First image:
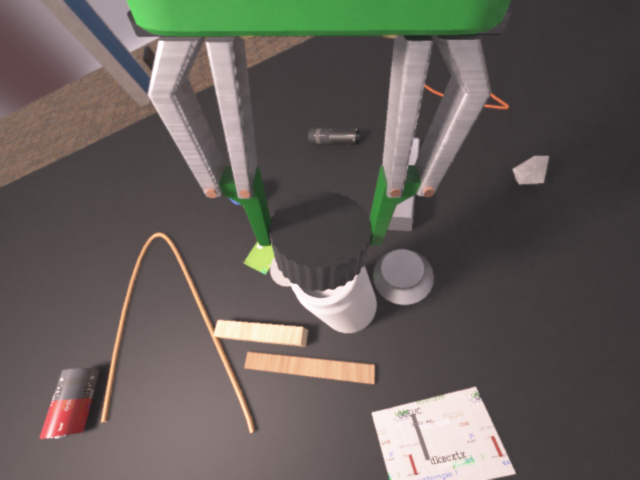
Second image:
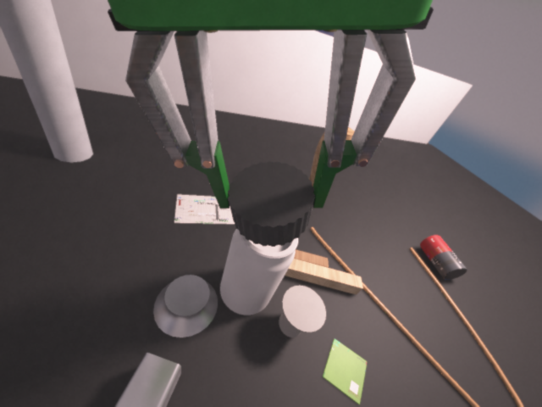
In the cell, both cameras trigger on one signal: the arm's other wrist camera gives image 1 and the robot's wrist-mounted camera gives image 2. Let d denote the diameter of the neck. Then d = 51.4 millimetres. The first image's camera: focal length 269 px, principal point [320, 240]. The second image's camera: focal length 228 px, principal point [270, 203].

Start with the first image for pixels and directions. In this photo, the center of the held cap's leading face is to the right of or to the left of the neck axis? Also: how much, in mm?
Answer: 4.9 mm right

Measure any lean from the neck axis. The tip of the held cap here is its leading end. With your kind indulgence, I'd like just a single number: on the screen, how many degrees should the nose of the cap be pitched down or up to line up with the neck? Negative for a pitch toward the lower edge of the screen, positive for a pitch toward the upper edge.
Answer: +10.3°

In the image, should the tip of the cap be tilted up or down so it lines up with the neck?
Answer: up

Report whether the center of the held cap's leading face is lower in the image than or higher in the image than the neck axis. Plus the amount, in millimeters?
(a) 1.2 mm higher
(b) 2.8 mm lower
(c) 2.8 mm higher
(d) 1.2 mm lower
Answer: c

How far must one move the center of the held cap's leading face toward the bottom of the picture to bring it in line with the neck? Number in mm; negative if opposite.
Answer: 2.8
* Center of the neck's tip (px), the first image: [322, 269]
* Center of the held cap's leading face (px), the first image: [320, 250]
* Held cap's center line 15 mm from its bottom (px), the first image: [320, 235]
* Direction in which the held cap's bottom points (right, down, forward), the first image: [0.00, 0.62, 0.78]
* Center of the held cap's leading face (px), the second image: [271, 212]
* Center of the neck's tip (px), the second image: [269, 231]
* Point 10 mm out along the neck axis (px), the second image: [272, 223]
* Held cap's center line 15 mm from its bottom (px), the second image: [271, 199]
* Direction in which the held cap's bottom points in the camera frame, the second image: [0.00, 0.62, 0.78]
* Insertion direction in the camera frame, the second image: [-0.26, 0.73, 0.64]
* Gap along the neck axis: 23.8 mm
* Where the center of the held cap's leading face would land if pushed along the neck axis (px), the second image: [263, 232]
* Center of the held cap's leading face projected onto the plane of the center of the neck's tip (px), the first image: [329, 264]

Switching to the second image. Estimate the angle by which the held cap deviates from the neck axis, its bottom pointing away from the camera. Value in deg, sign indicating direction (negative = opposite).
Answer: 14.2
